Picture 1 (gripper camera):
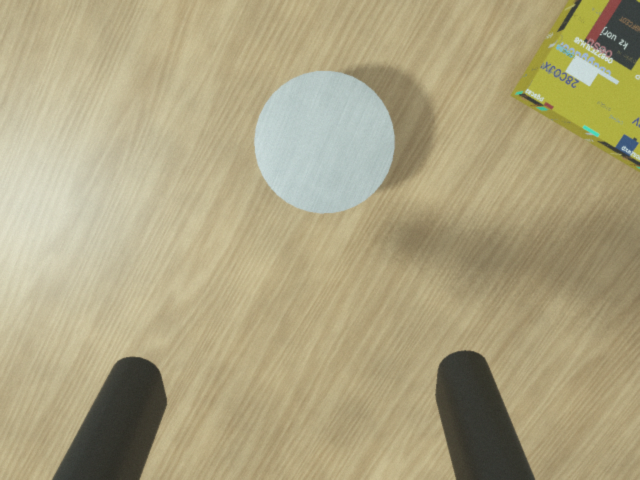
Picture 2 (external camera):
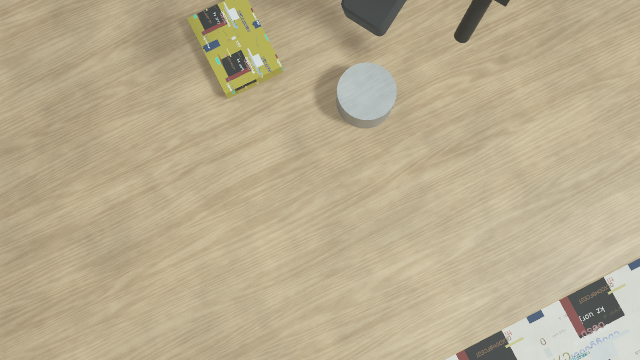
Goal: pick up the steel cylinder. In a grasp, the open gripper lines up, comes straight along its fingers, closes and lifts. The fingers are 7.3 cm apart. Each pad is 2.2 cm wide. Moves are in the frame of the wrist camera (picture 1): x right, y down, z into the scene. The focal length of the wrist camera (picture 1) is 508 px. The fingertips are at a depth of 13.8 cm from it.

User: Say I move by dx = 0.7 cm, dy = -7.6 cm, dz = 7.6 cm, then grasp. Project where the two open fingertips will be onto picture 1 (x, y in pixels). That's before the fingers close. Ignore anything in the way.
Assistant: [237, 151] and [411, 146]

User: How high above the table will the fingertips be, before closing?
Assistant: 2.4 cm

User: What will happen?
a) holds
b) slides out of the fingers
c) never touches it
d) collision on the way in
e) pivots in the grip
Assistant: a
